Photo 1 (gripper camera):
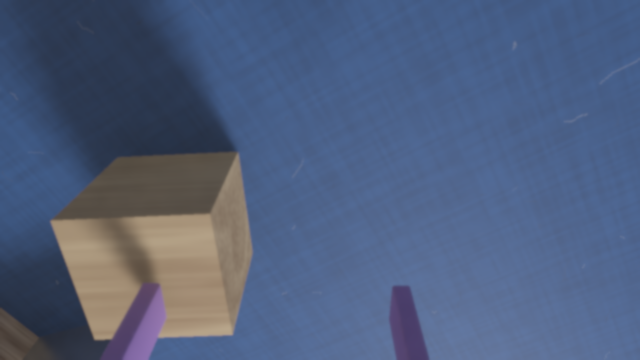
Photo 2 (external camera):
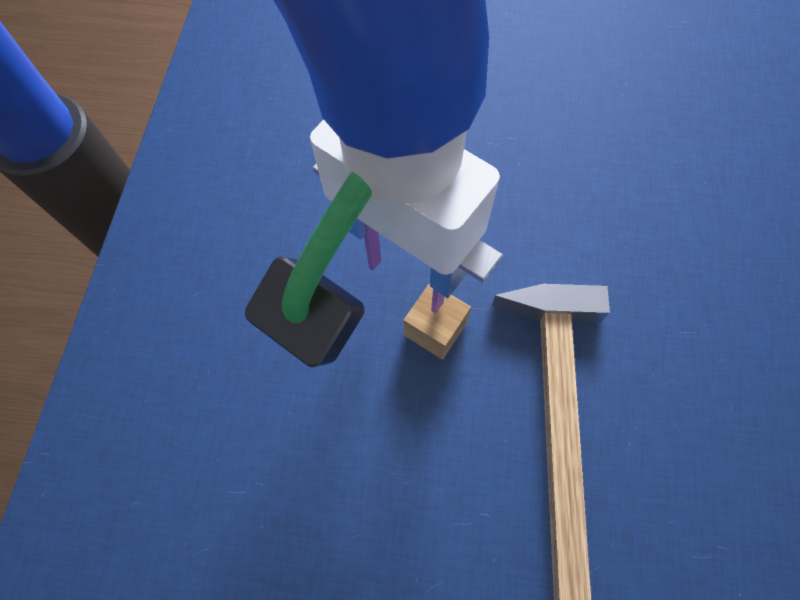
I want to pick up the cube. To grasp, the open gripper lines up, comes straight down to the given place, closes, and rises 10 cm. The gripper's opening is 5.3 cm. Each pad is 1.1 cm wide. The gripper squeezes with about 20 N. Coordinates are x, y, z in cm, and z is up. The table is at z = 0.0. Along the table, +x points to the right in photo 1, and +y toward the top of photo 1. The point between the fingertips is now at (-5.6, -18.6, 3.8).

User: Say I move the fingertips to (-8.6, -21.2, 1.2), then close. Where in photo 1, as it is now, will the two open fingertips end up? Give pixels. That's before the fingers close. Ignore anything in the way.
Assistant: (111, 303) and (279, 305)

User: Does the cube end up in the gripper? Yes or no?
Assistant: No

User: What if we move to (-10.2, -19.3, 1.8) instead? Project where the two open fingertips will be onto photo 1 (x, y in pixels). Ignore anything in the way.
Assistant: (30, 268) and (217, 270)

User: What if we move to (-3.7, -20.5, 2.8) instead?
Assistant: (259, 328) and (452, 330)
